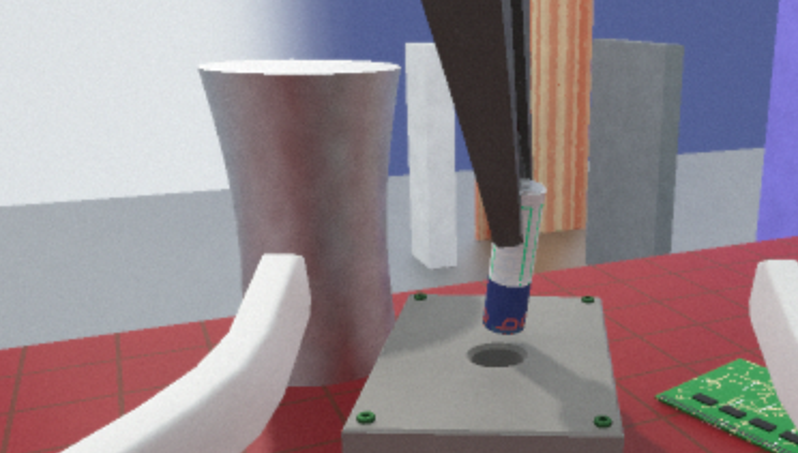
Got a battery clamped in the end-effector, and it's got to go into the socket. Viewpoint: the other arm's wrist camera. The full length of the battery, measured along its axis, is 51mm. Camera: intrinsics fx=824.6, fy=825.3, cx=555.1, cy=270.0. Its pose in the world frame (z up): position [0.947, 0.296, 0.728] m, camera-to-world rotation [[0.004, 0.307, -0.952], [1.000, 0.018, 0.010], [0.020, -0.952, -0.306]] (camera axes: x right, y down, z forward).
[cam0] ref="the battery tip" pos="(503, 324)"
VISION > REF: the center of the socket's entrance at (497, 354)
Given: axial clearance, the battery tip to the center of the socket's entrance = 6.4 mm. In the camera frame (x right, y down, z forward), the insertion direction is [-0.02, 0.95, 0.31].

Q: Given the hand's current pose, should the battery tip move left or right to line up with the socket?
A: left
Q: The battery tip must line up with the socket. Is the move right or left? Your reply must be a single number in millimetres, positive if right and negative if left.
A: -2.1
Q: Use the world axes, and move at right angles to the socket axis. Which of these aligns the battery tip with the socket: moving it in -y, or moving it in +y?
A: -y
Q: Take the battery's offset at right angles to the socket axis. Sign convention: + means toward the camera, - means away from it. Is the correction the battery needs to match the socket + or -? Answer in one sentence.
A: The correction is +.
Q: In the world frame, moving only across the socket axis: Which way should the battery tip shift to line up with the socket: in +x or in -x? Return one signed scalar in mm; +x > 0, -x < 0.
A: 10.2
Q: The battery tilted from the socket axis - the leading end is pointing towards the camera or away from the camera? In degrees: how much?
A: 7 degrees away
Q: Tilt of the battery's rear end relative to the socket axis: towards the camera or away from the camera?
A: towards
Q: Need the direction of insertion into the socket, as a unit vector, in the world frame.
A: [0.00, 0.00, -1.00]
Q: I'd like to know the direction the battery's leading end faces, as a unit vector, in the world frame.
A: [-0.12, -0.13, -0.98]
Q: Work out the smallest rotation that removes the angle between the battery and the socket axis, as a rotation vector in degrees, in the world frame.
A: [8, -7, 0]
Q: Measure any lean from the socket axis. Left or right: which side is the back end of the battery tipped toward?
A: Right
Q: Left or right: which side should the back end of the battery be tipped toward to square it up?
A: Left
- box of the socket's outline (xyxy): [471, 344, 522, 365]
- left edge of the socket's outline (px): (471, 354)
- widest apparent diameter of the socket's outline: 52 px
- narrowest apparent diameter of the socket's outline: 21 px
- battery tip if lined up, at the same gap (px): (497, 336)
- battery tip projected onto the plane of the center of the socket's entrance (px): (503, 342)
